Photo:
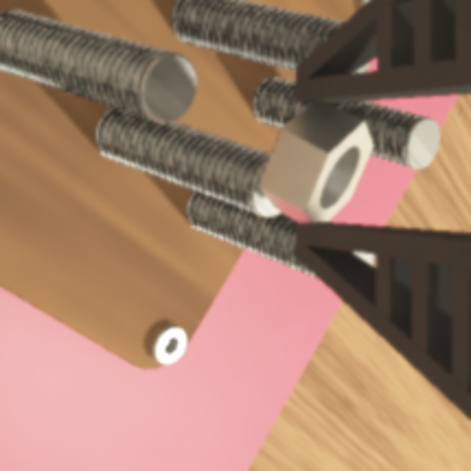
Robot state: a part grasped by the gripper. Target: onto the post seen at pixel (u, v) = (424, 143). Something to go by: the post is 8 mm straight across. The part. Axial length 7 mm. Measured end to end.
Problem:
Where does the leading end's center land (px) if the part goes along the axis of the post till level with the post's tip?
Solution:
[277, 146]
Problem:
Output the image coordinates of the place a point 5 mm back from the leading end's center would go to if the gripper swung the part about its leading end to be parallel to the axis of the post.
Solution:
[323, 161]
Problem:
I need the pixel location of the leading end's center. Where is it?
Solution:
[293, 152]
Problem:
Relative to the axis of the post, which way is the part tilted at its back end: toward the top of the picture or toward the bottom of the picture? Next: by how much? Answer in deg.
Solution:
11° down
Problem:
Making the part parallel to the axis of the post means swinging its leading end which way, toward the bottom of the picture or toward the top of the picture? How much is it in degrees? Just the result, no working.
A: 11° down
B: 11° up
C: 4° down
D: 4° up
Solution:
A
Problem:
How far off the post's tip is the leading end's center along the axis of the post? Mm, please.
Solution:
2.7 mm
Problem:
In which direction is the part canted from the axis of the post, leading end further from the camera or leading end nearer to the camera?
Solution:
Nearer
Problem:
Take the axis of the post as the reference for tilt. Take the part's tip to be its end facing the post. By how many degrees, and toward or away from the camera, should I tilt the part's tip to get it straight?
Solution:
19 degrees, away from the camera.
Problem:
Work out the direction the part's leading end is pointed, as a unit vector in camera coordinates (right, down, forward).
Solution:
[-0.83, -0.47, 0.30]
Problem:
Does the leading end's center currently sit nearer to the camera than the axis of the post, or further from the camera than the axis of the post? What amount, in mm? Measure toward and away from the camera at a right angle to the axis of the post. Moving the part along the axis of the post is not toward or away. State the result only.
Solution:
29.5 mm nearer
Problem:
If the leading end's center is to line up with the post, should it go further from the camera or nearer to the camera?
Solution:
Further
